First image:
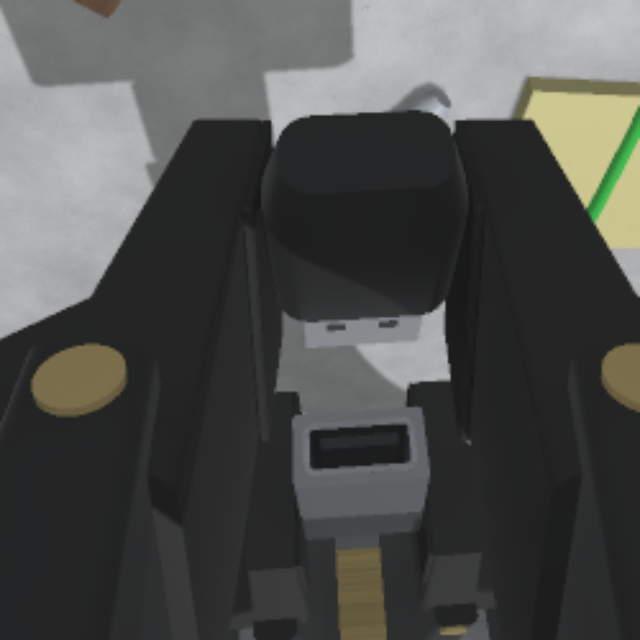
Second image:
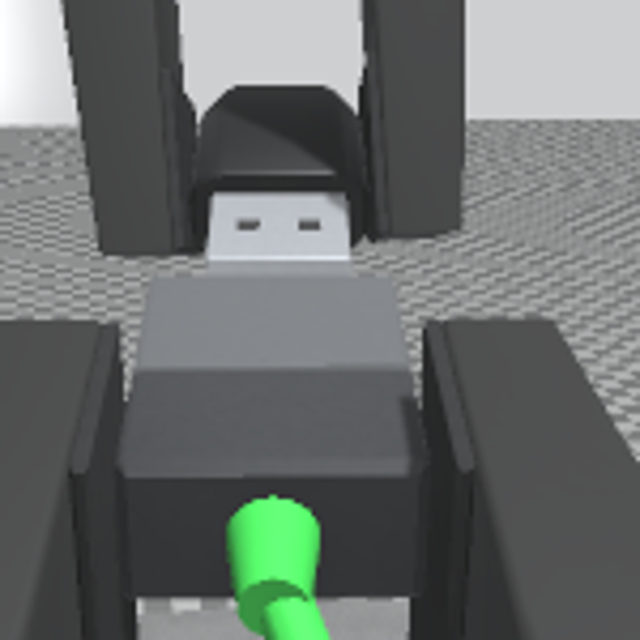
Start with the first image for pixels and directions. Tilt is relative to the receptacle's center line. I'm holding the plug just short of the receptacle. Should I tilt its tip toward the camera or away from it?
Toward the camera.
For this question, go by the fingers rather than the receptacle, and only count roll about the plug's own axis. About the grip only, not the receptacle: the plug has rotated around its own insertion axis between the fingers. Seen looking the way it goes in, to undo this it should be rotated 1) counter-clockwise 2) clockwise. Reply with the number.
2
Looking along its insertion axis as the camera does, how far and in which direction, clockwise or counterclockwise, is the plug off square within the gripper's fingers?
It's 4° counterclockwise off square in the fingers.
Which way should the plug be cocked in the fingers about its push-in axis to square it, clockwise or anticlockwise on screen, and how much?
clockwise, 4°
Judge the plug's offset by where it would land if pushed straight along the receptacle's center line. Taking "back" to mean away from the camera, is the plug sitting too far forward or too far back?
too far back
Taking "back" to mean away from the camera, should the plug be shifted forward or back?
forward
